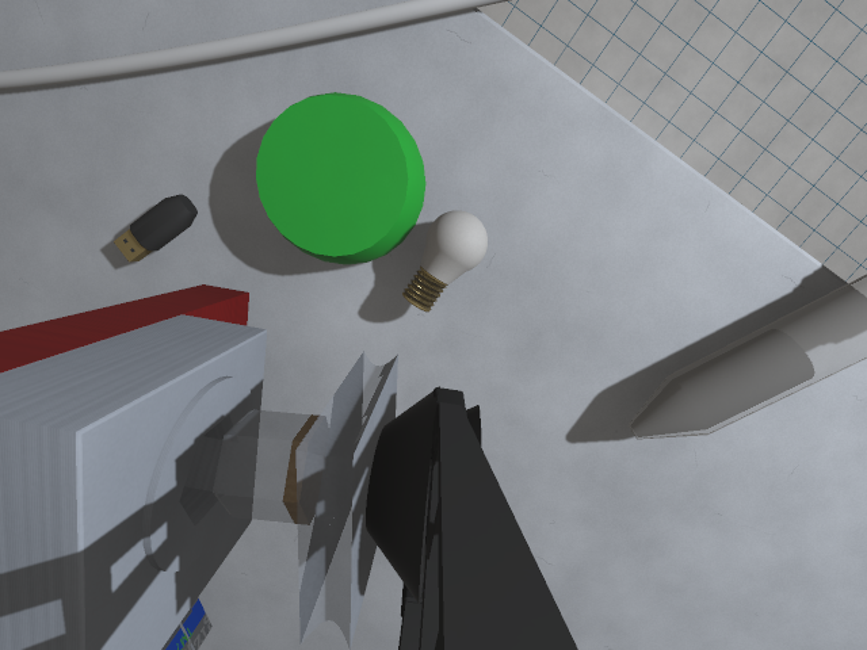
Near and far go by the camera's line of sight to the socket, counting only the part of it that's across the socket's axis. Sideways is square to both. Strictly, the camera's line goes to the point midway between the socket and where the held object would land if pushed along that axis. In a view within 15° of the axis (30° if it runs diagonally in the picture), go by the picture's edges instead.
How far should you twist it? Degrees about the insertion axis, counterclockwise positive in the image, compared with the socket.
-2.6

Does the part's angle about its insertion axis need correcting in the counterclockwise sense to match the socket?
No.

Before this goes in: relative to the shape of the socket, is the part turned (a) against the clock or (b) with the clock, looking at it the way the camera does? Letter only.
a

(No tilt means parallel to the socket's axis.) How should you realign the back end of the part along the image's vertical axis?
Tilt it down

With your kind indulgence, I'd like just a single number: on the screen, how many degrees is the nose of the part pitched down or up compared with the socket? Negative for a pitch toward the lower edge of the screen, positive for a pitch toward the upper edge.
-4.5°

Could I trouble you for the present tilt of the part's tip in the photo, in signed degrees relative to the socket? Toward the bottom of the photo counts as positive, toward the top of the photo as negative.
+4.5°

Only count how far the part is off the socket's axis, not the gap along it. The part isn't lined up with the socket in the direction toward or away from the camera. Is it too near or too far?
Too near

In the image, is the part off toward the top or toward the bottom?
Top

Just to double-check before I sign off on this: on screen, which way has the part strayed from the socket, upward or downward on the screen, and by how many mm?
Upward, 3 mm

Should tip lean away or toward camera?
toward

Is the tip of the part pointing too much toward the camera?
No
